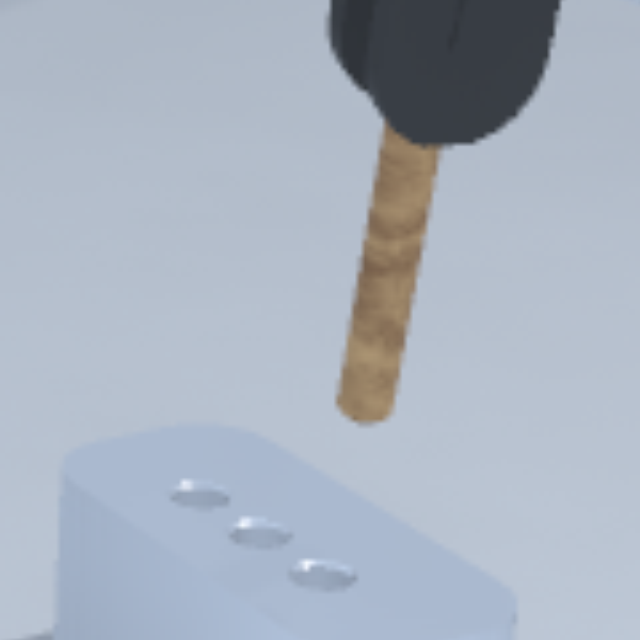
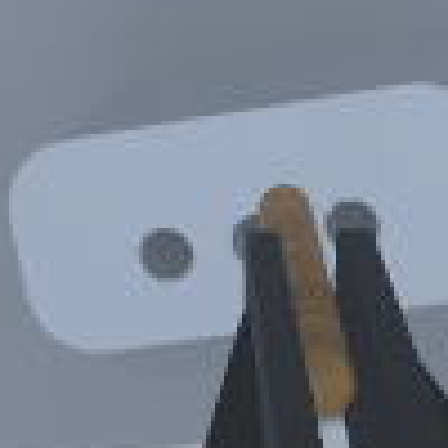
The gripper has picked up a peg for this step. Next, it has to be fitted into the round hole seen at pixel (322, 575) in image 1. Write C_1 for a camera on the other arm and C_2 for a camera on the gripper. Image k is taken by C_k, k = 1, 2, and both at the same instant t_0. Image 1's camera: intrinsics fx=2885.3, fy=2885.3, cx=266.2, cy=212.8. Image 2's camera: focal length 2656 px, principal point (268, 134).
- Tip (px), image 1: (363, 411)
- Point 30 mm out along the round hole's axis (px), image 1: (349, 203)
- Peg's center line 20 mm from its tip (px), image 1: (402, 190)
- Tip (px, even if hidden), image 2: (284, 208)
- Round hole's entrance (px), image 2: (351, 227)
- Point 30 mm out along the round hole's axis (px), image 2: (292, 325)
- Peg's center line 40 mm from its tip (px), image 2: (318, 366)
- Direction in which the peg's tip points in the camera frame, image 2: [-0.05, -0.24, 0.97]
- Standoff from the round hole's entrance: 12 mm
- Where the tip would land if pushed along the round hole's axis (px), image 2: (307, 176)
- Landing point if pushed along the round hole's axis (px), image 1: (353, 548)
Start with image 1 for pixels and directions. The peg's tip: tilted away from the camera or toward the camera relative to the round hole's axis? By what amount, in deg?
Away, 13°
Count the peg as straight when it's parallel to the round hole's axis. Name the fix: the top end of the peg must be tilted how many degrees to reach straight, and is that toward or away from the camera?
13 degrees away from the camera
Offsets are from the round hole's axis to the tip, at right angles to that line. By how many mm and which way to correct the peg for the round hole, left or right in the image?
2 mm left
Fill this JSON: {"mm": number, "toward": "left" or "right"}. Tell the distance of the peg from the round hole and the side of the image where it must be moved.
{"mm": 2, "toward": "left"}
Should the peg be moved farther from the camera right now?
No
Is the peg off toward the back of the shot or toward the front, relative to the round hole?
Toward the back
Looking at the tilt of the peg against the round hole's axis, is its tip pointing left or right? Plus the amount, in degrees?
Left, 5°
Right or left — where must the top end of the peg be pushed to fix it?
It must be pushed to the left.
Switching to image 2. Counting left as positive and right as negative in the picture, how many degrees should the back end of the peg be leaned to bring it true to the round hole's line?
13°
